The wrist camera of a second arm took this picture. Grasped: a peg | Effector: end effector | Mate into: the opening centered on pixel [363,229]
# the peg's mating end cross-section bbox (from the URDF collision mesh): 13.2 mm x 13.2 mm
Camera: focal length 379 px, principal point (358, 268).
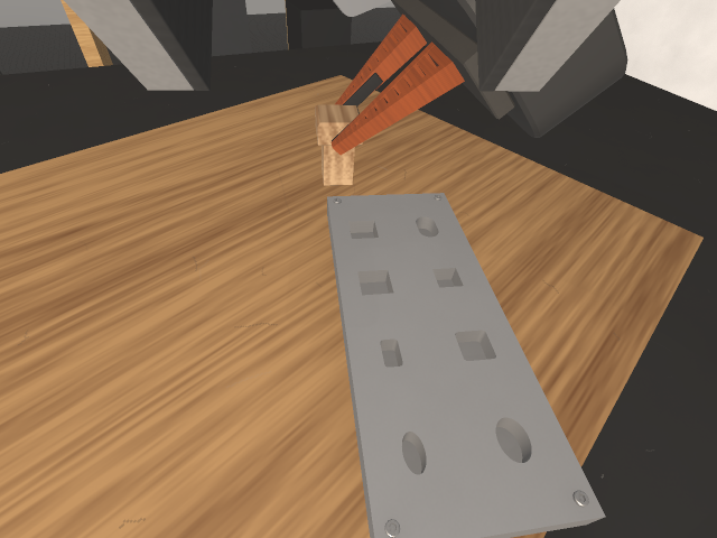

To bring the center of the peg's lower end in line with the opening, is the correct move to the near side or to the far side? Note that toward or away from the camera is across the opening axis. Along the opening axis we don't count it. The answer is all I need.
Far side

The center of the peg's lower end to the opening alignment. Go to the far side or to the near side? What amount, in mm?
Far side, 2.1 mm

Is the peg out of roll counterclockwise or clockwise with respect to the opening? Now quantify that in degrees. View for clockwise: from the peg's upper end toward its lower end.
0 deg

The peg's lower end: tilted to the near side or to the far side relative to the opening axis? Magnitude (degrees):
0 deg
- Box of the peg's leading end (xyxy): [321, 169, 352, 185]
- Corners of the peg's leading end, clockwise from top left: (321, 170), (348, 169), (352, 185), (323, 185)
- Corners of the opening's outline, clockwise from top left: (348, 221), (374, 220), (378, 237), (351, 238)
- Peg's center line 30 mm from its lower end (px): (338, 115)
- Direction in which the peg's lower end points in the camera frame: [-0.07, 0.69, 0.72]
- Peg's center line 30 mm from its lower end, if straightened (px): (338, 114)
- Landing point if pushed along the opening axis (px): (335, 230)
